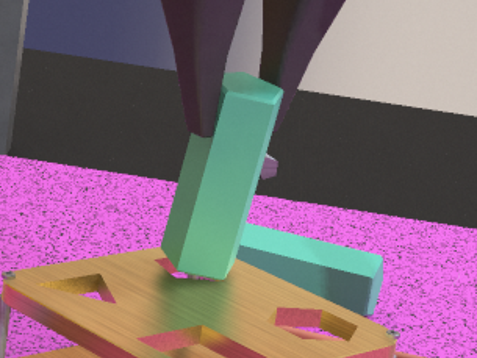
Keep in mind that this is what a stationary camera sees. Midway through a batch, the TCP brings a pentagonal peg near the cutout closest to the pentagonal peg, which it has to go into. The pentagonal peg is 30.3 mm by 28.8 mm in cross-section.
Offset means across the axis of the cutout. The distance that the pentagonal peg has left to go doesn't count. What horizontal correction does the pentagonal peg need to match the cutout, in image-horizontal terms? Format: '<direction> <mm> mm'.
left 1.0 mm
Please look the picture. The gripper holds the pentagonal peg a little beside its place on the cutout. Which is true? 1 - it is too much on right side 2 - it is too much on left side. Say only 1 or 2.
1
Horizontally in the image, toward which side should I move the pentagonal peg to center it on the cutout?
The left.
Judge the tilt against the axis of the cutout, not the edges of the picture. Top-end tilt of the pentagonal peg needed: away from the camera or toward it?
The top end needs tilting 6.0° away from the camera.
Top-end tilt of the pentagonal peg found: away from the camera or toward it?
The top end is tilted 6.0° toward the camera.
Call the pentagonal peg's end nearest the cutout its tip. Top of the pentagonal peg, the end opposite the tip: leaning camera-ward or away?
Camera-ward
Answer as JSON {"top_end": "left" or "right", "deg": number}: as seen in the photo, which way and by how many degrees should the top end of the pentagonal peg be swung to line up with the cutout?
{"top_end": "left", "deg": 6.5}
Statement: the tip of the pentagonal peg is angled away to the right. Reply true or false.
false
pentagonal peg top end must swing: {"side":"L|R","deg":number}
{"side":"L","deg":6.5}
